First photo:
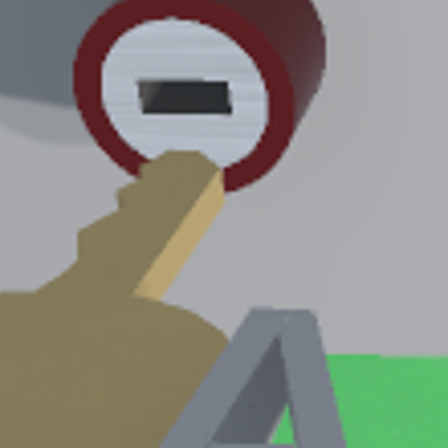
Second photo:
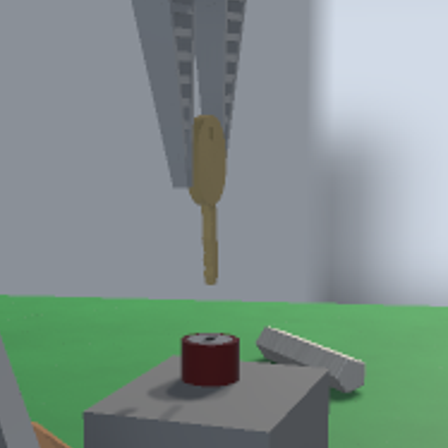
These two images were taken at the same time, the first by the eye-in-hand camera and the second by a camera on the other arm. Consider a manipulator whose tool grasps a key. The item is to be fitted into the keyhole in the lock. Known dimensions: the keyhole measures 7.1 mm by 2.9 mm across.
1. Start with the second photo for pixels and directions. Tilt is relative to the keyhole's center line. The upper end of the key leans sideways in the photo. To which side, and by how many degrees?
Left, 2°

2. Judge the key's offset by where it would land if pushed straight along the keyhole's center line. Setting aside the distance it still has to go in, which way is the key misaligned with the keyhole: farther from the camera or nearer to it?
Farther

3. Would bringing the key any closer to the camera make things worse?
No

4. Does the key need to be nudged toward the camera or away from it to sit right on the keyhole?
Toward it
